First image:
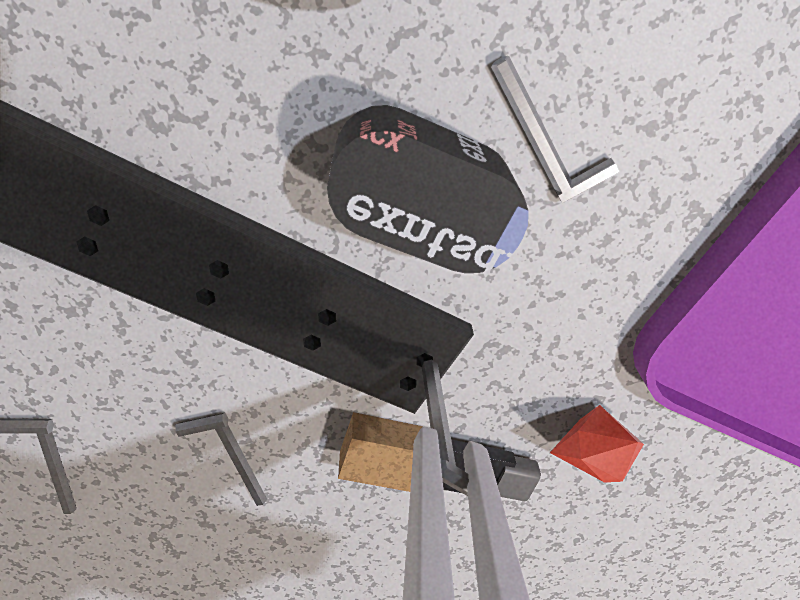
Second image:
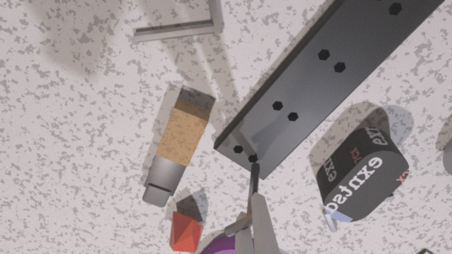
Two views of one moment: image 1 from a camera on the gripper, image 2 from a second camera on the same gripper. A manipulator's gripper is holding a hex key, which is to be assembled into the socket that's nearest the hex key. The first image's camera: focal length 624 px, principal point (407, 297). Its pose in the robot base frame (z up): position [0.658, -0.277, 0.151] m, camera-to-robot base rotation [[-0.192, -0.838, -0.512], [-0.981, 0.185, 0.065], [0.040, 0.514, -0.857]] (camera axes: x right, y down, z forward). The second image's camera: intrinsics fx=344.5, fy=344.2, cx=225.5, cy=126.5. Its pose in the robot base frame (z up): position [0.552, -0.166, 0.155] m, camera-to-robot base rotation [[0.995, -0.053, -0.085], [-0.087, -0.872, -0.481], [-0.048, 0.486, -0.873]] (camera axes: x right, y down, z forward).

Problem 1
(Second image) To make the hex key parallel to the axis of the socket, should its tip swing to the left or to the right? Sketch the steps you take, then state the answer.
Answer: Tip at (255, 165)
30 mm back along its center line: (252, 207)
If it were straight, that would be at (257, 206)
The difference has a component of 5.4 px to the left
At about 2.31 px/mm, that's 5.4 / 2.31 = 2.3 mm
Its back end leans asin(2.3 / 30) = 4° that way, so its tip points to the right
Final answer: Left
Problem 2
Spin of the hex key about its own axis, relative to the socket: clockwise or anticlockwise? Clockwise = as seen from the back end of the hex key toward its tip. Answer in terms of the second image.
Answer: Clockwise
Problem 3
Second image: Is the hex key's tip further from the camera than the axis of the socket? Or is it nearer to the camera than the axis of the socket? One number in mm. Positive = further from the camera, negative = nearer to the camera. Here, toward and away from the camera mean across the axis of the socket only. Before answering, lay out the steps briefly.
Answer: The second image: tip at (255, 165), socket at (252, 158)
The first image: tip at (429, 365), socket at (424, 360)
Let g be the gap along the axis, d the offset away from the second image's camera, and s the offset to the right in the second image
s ≈ 1.3 mm
In the second image it looks 3.4 mm out along the axis: 0.56 g + 0.83 d - 0.01 s = 3.4
In the first image it looks 1.2 mm across the axis (right is positive): 1.0 d - 0.08 s = 1.2
Solving: g = 4.2 mm, d = 1.3 mm
Final answer: 1.3
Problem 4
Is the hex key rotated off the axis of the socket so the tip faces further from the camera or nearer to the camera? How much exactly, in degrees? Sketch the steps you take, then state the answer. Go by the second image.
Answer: If it were straight, the hex key would be seen about 36° from end-on
It's seen about 37° from end-on
Its back end leans 37 - 36 = 1° further from the camera, so its tip points nearer to the camera
Final answer: 1 deg nearer
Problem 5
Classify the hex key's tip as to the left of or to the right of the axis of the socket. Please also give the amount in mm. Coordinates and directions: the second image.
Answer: 1.3 mm right
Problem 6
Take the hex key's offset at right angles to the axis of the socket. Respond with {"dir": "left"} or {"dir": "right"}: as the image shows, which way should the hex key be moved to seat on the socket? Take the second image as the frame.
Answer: {"dir": "left"}
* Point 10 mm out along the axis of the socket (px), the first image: (427, 382)
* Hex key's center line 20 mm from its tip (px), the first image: (438, 417)
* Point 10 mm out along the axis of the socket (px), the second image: (253, 170)
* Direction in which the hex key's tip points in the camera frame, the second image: [0.12, -0.51, 0.85]
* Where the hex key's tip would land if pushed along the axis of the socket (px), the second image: (255, 160)
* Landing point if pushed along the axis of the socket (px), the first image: (428, 356)
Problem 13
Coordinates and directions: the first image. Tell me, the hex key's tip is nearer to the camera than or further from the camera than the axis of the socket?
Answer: Nearer
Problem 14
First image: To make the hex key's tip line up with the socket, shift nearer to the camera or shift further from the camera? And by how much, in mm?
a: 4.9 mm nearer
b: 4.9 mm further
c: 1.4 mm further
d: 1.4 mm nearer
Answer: c
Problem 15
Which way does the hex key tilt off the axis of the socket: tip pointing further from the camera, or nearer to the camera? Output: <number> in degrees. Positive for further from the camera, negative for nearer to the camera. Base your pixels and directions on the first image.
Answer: -4
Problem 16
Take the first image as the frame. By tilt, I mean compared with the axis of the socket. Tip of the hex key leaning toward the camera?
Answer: Yes
